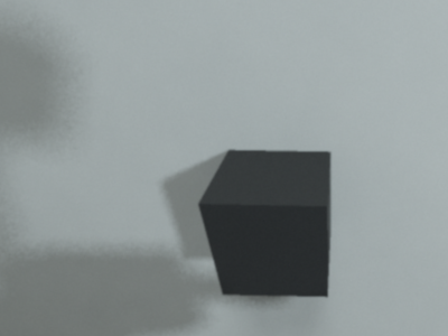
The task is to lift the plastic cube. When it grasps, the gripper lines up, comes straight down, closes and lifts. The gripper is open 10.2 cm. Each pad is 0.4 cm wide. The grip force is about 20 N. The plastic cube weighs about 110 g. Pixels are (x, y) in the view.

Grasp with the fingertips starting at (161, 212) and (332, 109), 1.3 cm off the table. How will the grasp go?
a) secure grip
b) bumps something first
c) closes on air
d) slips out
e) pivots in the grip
d
